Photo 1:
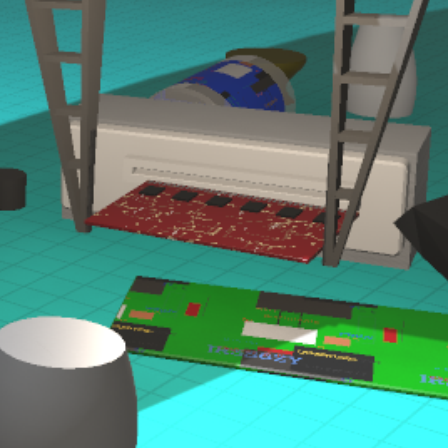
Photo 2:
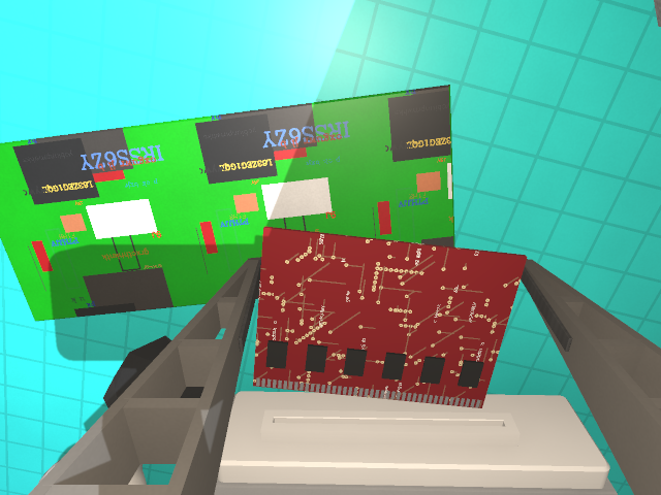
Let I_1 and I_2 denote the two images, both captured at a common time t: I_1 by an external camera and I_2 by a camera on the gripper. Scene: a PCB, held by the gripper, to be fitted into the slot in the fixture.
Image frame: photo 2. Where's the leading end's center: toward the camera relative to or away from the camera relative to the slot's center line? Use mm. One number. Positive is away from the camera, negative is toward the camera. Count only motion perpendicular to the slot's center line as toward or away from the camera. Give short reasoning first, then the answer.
Photo 2: leading end at [368, 396], slot at [388, 421]
Photo 1: leading end at [249, 196], slot at [235, 183]
Let g be the gap along the axis, d the offset away from photo 2's camera, and s the offset to the right in photo 2
s ≈ -7.8 mm
In photo 2 it looks 8.0 mm out along the axis: 0.74 g + 0.67 d + 0.02 s = 8.0
In photo 1 it looks 0.8 mm out along the axis: 0.36 g + 0.82 d + 0.45 s = 0.8
Solving: g = 10.4 mm, d = 0.7 mm
Final answer: 0.7
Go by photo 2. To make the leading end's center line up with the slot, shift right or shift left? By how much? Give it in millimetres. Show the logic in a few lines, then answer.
Leading end at [368, 396], slot at [388, 421]
Gap along the axis ≈ 10.3 mm
Pushed straight in, it lands at [367, 417]
Its miss has a component of 20.9 px left
Scale that way ≈ 2.66 px/mm
Offset = 20.9 / 2.66 = 7.9 mm
Final answer: Right, 7.9 mm
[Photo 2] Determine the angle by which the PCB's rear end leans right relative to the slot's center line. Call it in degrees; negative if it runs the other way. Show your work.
Leading end at [368, 396]
50 mm back along its center line: [390, 276]
If it were straight, that would be at [372, 275]
The difference has a component of 17.7 px right
At about 3.02 px/mm, that's 17.7 / 3.02 = 5.9 mm
Its rear end leans asin(5.9 / 50) = 7° that way, so its leading end points left
Final answer: 7
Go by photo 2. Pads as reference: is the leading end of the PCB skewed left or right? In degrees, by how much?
Left, 7°
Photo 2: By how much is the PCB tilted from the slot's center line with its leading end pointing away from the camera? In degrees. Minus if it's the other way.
-1
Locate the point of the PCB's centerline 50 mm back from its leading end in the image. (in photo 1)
[203, 231]
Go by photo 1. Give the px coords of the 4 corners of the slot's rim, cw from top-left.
[134, 167], [345, 194], [345, 201], [134, 173]
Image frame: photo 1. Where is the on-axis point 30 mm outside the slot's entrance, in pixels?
[218, 204]
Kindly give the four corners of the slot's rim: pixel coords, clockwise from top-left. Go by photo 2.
[276, 417], [500, 420], [502, 425], [275, 422]
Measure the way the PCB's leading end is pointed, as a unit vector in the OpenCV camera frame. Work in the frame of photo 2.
[-0.11, 0.92, 0.38]
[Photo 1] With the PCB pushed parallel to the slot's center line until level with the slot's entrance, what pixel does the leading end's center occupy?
[255, 190]
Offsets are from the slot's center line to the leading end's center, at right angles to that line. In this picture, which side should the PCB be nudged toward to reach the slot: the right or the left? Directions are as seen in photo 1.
It should be nudged toward the left.
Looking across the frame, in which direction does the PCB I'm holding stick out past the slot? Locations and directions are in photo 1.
To the right.
